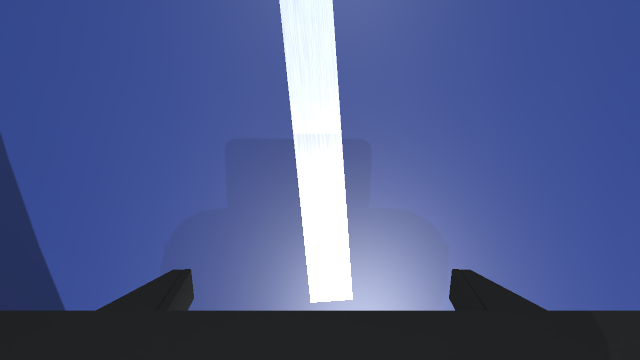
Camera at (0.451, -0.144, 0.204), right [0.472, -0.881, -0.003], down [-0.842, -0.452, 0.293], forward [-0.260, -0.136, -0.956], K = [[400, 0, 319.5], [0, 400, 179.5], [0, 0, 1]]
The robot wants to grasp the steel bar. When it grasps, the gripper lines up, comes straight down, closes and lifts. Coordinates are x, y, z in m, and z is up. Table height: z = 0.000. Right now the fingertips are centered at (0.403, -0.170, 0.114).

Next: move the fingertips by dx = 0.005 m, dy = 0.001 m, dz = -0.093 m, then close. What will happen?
It's held firmly, and lifts cleanly.

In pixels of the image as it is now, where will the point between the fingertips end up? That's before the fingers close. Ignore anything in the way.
(325, 167)

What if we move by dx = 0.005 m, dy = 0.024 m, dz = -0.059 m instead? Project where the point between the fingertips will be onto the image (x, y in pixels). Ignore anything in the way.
(271, 163)

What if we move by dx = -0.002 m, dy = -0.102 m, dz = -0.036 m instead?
(557, 350)

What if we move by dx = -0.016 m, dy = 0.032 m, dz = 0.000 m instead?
(180, 278)

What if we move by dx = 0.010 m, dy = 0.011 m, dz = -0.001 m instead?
(303, 230)
